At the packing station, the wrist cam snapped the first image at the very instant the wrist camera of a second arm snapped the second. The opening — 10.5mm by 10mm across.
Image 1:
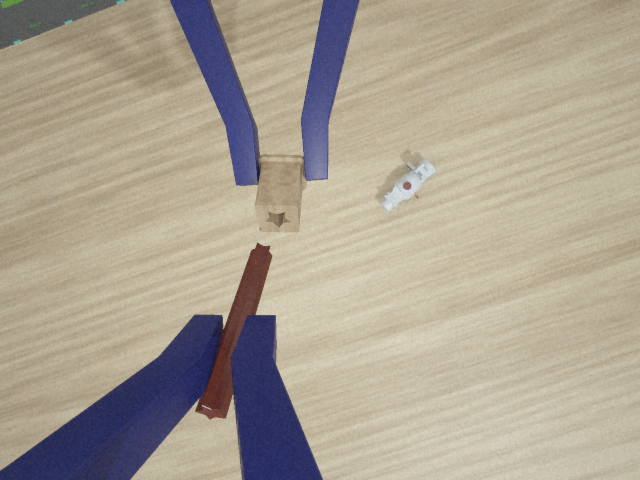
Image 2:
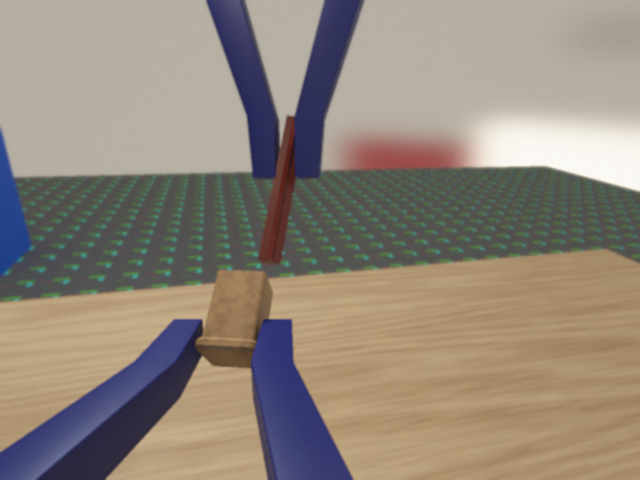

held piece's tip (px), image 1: (262, 250)
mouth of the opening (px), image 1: (277, 219)
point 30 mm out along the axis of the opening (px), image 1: (269, 288)
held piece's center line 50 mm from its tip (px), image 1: (224, 368)
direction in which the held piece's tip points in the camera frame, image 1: [0.11, -0.66, 0.74]
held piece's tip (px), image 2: (268, 262)
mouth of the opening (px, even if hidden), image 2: (246, 282)
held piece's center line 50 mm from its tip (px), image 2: (290, 145)
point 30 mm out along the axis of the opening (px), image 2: (260, 212)
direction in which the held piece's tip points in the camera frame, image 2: [-0.14, 0.93, -0.34]
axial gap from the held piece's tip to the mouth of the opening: 11 mm
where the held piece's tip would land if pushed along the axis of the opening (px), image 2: (264, 289)
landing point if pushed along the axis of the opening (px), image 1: (265, 226)
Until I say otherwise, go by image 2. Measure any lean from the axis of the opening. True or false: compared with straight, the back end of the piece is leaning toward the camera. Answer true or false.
true
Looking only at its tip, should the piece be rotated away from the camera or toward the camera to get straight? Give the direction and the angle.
Toward the camera, 14°
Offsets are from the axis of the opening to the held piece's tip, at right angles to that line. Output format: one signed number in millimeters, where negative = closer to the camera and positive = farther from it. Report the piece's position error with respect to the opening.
3
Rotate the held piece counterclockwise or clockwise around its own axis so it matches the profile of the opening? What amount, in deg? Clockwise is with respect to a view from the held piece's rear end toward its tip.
counterclockwise, 13°
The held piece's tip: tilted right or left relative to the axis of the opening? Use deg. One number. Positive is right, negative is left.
-1
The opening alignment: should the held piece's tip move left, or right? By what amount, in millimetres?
left, 6 mm
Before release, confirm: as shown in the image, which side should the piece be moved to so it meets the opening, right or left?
Left
